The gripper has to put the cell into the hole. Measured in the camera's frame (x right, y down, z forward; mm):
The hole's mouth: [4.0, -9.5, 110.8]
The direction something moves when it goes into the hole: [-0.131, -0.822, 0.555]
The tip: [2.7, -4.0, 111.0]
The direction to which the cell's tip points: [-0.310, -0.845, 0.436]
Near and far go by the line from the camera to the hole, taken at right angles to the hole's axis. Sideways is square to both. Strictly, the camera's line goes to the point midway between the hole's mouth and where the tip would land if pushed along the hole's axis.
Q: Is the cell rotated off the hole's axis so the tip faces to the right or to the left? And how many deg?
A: left, 10°

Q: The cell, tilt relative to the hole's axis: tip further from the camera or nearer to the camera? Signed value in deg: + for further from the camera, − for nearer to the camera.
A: -8

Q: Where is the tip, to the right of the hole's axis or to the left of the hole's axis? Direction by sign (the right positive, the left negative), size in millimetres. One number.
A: -2.2

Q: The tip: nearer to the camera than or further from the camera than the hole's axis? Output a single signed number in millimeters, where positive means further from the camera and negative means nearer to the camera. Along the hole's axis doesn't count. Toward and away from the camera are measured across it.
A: 2.9
